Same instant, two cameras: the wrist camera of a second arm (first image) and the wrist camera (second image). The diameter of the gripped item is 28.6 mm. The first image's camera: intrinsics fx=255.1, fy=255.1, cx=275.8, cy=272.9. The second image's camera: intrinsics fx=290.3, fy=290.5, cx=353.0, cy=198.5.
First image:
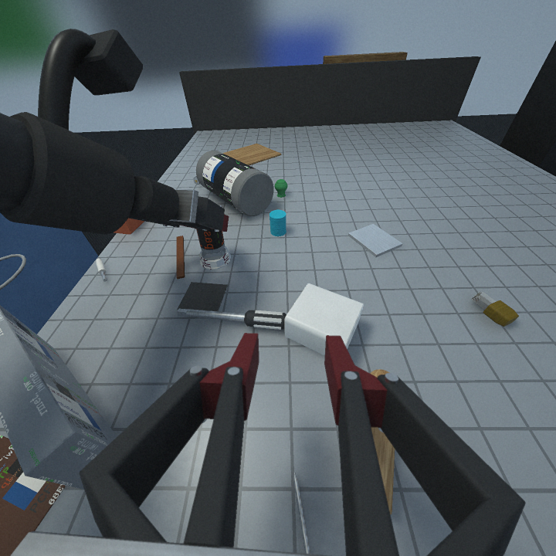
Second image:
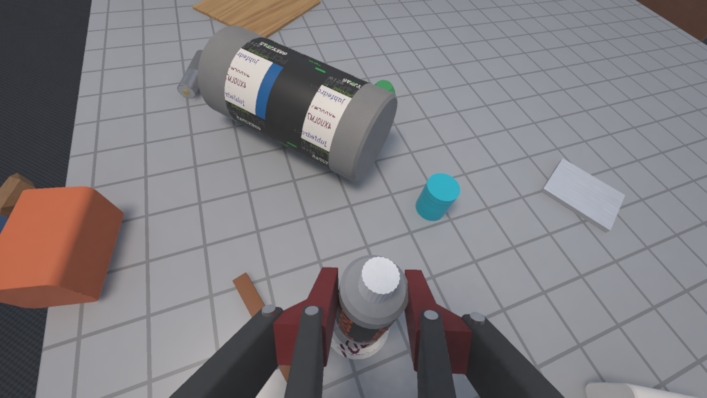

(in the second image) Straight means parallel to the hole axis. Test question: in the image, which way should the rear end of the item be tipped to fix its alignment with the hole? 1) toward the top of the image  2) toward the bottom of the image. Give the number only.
2
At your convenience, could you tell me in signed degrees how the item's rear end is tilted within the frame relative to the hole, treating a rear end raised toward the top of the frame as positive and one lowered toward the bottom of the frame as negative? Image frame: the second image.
+4°
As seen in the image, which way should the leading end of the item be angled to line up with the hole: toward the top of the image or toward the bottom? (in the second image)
top
